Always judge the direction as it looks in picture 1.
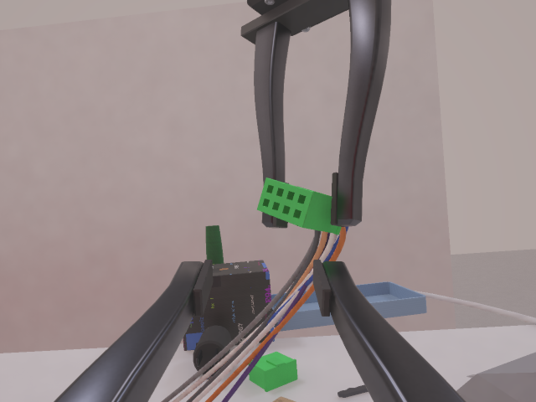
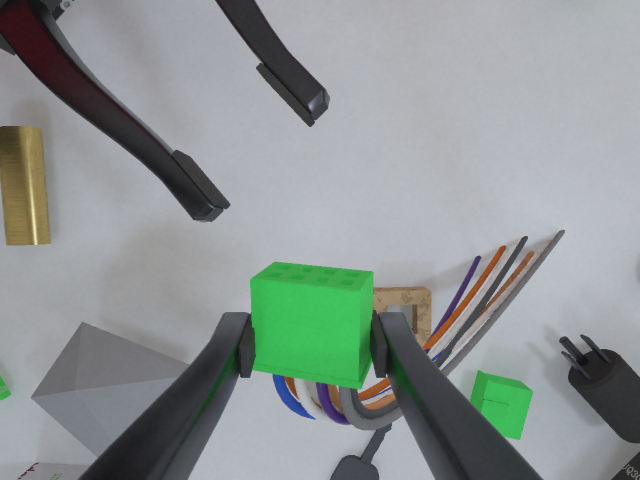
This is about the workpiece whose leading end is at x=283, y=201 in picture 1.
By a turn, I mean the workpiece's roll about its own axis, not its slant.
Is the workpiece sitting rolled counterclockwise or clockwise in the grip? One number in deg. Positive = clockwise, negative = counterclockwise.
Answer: 18
